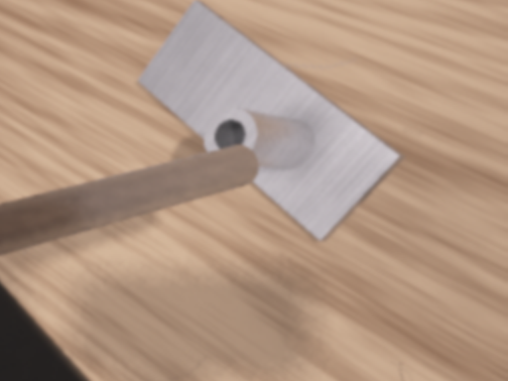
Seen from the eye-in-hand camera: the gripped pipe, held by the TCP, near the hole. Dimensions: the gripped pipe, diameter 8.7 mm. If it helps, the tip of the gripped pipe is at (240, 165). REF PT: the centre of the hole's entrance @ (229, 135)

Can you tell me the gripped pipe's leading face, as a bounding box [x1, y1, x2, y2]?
[222, 144, 258, 186]
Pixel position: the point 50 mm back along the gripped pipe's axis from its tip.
(67, 211)
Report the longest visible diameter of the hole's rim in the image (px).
34 px
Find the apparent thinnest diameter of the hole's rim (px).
30 px
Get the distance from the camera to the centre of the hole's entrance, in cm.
27.1 cm
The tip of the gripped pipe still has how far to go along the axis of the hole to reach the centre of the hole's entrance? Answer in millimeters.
56.8 mm
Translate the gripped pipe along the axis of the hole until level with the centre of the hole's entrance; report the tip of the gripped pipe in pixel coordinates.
(346, 176)
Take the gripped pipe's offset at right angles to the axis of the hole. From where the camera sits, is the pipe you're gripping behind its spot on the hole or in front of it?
In front
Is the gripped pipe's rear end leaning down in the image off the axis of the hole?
Yes
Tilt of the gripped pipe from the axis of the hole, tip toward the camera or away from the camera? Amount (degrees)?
Toward, 8 degrees
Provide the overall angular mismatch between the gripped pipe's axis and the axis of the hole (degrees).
15 degrees
